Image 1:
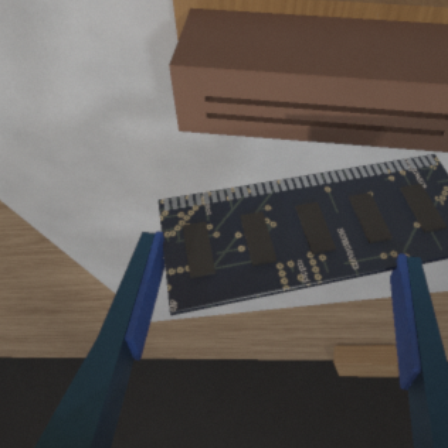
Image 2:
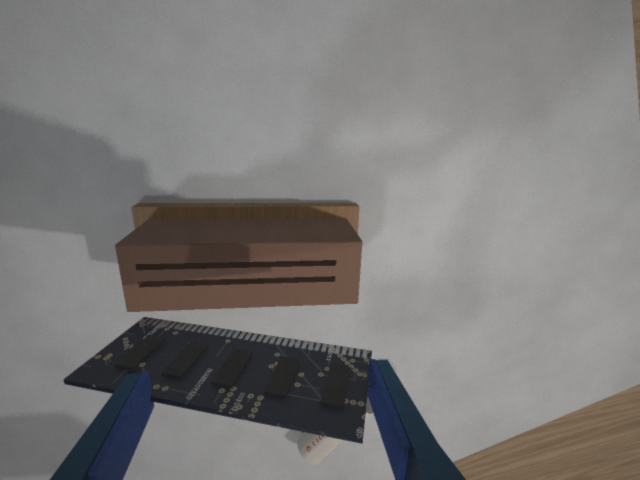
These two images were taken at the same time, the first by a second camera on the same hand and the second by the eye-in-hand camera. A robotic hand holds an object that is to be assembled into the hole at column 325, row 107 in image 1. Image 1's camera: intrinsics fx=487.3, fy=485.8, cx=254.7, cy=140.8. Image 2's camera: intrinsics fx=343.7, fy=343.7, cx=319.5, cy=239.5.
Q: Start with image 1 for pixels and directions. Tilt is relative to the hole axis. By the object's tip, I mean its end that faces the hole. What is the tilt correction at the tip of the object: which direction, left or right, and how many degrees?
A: Right, 18°

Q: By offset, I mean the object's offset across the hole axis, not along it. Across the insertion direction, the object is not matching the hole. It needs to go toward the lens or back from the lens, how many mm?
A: Back from the lens, 4 mm.

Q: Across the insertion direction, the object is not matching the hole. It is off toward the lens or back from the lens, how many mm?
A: Toward the lens, 4 mm.

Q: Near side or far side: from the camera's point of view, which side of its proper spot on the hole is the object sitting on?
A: Near side

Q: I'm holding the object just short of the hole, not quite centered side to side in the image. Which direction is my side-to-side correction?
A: Rightward.

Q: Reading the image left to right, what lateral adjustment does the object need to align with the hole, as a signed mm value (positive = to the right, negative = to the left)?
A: +6 mm

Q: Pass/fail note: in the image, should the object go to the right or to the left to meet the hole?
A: To the right
